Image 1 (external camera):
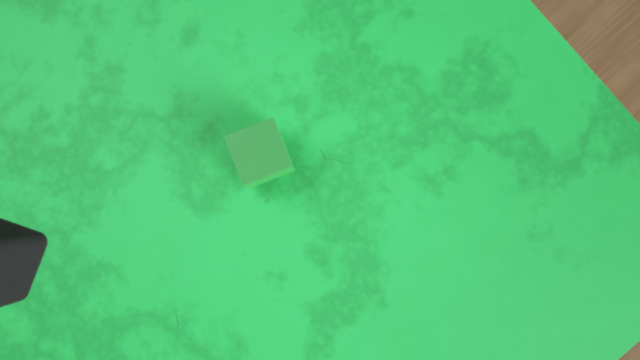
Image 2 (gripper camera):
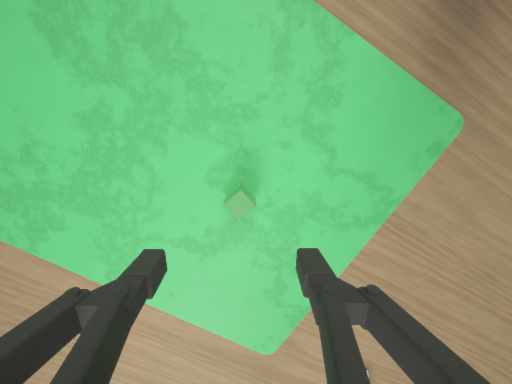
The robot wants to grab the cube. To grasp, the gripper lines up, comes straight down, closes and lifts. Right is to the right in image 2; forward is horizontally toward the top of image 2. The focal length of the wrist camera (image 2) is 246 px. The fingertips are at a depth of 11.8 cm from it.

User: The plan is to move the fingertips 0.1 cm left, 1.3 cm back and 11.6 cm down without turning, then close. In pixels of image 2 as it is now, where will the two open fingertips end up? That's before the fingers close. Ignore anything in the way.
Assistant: (207, 200) and (273, 200)

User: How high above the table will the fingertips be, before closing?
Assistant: 0.7 cm

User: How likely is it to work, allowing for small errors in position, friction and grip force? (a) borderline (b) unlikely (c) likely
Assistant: c
